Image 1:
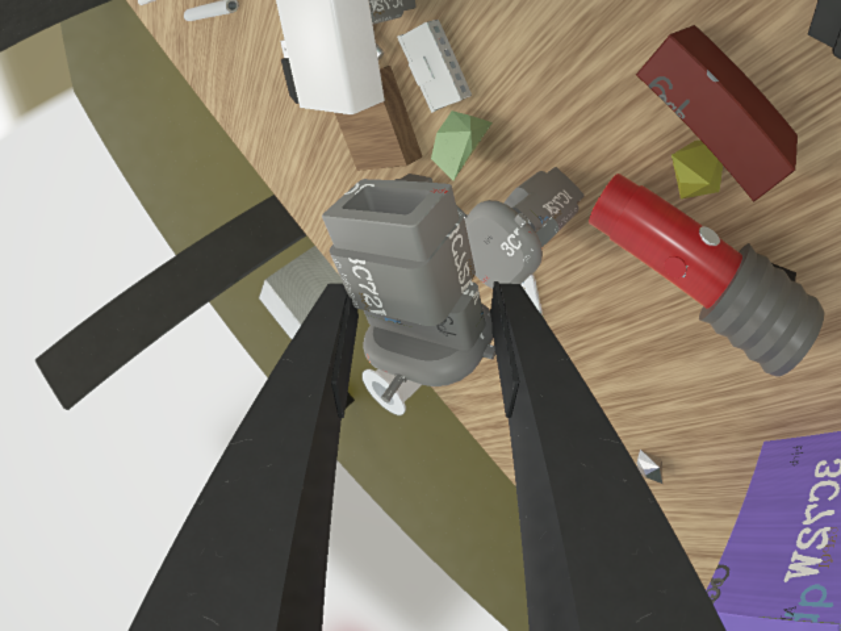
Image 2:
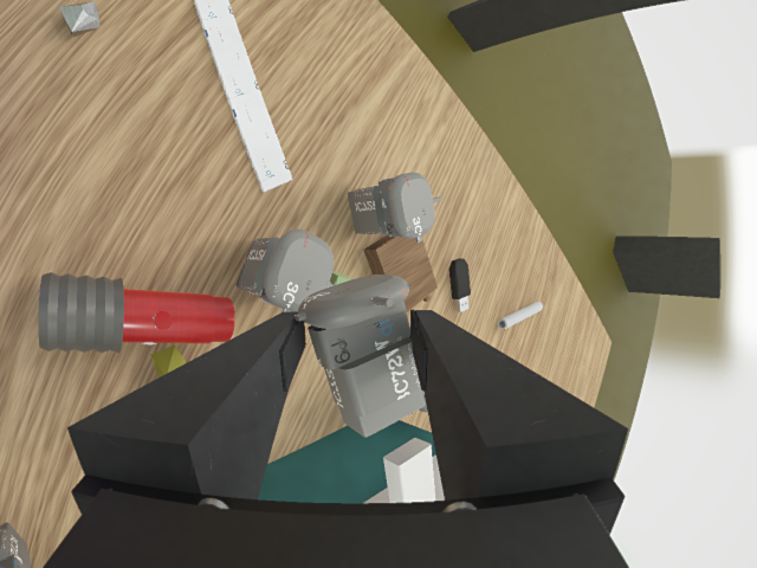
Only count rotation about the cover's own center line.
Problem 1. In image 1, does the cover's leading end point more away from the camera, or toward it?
toward
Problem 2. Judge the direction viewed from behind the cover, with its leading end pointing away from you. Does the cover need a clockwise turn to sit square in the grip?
yes
